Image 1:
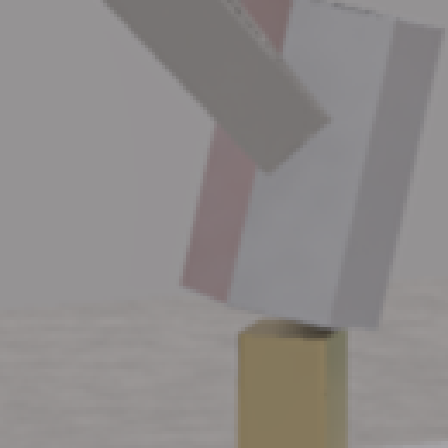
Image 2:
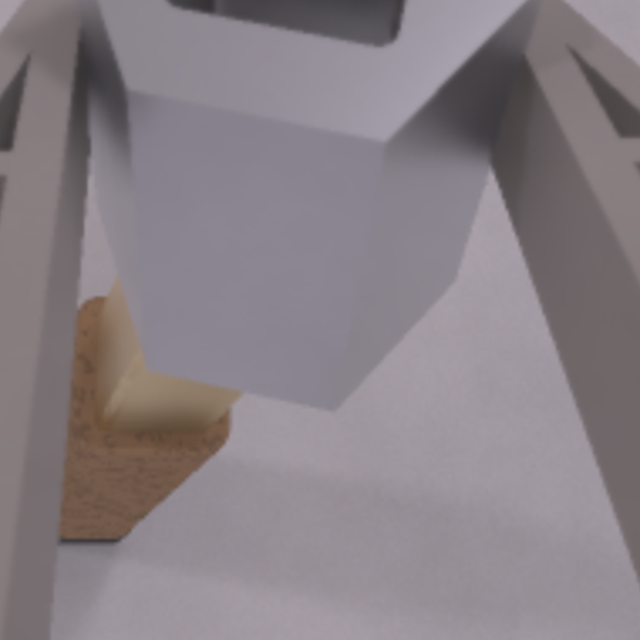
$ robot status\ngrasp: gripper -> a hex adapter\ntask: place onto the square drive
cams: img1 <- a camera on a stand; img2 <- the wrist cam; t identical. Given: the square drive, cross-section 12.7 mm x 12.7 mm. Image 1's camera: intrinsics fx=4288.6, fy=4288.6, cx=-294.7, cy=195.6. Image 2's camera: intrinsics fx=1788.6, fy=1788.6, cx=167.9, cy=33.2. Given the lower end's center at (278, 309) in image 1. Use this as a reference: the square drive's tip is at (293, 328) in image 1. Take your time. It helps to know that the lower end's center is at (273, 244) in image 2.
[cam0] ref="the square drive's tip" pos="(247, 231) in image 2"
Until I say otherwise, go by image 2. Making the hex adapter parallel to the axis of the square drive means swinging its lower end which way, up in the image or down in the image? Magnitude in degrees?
10° up

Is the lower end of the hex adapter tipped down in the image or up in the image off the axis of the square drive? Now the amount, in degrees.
10° down

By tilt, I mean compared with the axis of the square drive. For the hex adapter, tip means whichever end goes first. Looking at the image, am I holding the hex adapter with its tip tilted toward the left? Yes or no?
No

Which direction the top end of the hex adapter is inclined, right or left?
It is inclined to the left.

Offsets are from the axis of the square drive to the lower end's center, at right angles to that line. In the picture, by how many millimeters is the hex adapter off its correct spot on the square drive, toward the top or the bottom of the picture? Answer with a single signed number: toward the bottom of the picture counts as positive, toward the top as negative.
+1.7 mm

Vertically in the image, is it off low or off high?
Low

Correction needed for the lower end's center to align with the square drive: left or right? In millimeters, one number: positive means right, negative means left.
-1.5

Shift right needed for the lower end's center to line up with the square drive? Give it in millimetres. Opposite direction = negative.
-1.5

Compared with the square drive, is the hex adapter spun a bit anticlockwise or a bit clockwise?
clockwise

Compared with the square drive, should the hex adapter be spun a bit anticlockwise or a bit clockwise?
anticlockwise
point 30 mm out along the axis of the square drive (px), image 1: (294, 115)
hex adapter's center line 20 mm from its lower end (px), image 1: (308, 168)
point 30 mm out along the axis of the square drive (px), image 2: (328, 111)
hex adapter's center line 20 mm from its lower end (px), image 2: (283, 121)
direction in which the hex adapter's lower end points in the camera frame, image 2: [0.02, 0.51, 0.86]
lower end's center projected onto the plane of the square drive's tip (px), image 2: (266, 254)
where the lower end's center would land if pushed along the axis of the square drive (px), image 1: (277, 330)

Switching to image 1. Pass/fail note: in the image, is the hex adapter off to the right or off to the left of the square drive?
Off to the left
